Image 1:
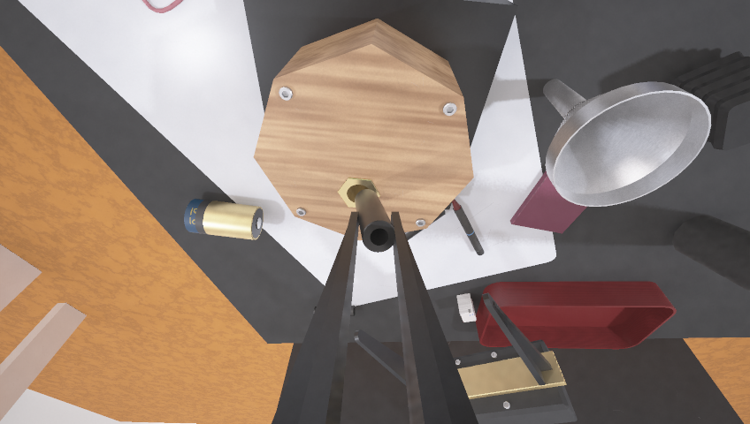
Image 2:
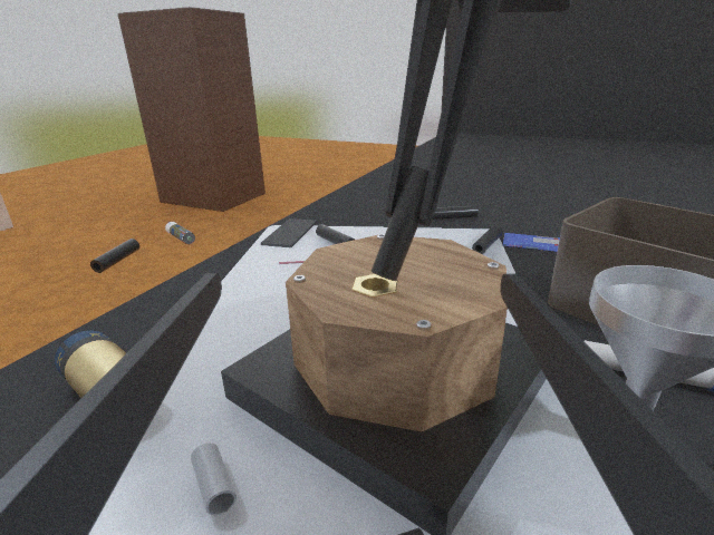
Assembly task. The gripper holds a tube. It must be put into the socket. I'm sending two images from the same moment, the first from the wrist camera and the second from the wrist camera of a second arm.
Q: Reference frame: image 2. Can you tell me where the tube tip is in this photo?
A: (383, 275)
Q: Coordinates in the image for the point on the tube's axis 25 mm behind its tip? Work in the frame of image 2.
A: (401, 230)
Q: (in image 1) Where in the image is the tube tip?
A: (366, 200)
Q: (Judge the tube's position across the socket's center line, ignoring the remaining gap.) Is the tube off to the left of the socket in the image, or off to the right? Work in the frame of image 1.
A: It's off to the right.
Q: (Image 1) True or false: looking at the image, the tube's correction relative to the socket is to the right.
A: False
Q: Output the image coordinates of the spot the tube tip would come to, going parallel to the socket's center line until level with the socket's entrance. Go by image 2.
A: (383, 286)
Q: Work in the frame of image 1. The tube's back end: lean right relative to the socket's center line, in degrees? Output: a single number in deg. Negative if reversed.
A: 6
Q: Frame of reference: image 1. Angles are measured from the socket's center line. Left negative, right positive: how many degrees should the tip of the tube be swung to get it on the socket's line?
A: 6°
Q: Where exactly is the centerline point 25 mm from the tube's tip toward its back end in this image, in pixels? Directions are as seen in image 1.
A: (371, 213)
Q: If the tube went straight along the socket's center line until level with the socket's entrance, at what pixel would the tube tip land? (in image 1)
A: (367, 194)
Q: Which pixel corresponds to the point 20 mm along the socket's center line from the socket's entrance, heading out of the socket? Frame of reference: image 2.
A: (374, 249)
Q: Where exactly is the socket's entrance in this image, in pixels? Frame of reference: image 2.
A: (375, 284)
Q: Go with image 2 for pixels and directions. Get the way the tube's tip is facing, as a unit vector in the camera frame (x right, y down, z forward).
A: [-0.35, 0.92, 0.16]
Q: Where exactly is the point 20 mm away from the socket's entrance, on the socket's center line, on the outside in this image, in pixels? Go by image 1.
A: (355, 217)
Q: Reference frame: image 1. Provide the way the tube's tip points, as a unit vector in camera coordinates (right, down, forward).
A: [-0.12, -0.30, 0.95]
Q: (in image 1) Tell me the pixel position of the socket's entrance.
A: (359, 194)
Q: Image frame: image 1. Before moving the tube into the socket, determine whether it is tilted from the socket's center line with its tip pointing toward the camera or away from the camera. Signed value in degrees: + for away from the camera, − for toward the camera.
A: 26
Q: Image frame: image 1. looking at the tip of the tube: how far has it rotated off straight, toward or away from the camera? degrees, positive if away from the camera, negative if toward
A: +26°
